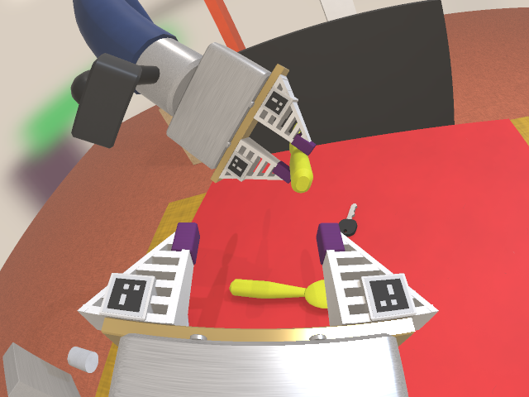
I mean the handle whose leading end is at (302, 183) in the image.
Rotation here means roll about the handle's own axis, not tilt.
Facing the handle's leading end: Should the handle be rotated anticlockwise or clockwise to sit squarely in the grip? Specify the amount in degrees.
clockwise, 16°
